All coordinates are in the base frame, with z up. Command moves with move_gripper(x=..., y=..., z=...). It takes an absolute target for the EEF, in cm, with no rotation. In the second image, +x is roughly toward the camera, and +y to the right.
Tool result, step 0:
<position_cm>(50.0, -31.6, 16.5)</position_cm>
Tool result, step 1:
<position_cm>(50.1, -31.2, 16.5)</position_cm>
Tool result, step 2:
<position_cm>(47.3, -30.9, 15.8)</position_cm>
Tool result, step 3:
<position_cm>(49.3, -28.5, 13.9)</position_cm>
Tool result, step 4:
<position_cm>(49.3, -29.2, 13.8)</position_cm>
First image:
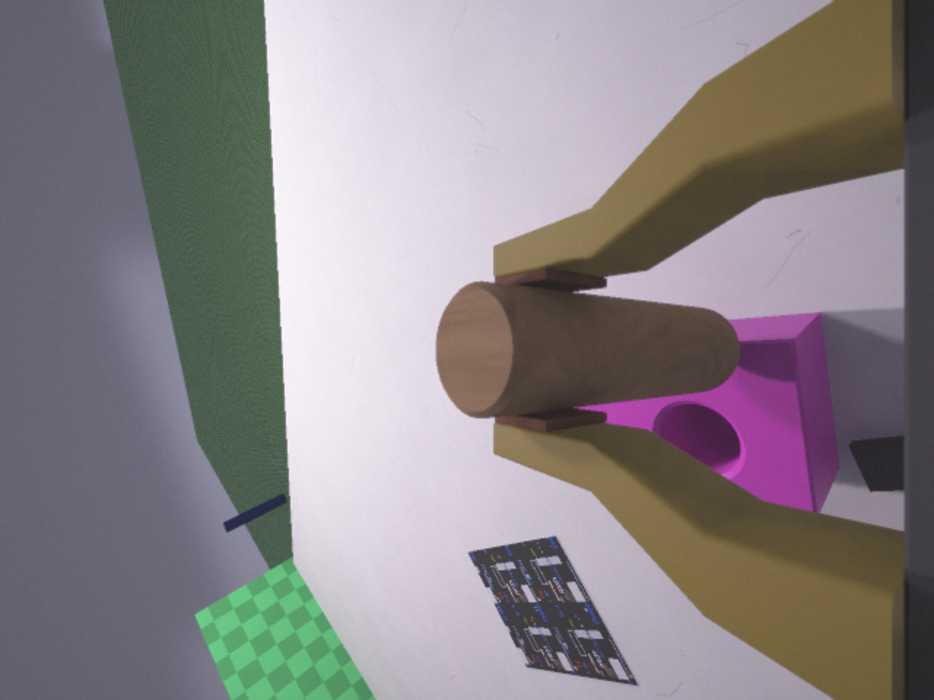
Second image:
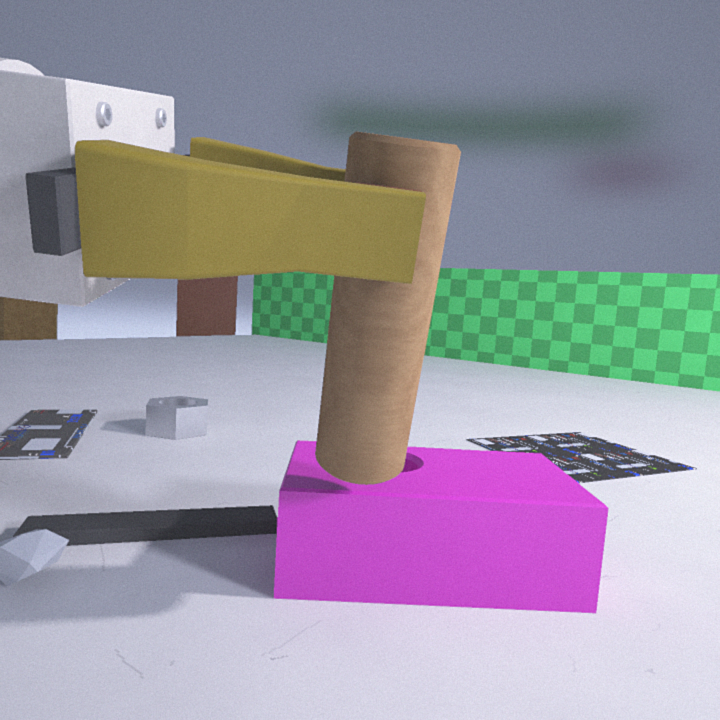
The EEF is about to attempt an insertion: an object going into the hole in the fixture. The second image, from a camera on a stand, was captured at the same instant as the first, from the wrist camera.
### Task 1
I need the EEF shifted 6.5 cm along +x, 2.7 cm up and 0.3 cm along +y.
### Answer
move_gripper(x=55.8, y=-28.9, z=16.5)
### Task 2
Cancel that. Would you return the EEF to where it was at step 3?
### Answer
move_gripper(x=49.3, y=-28.5, z=13.9)
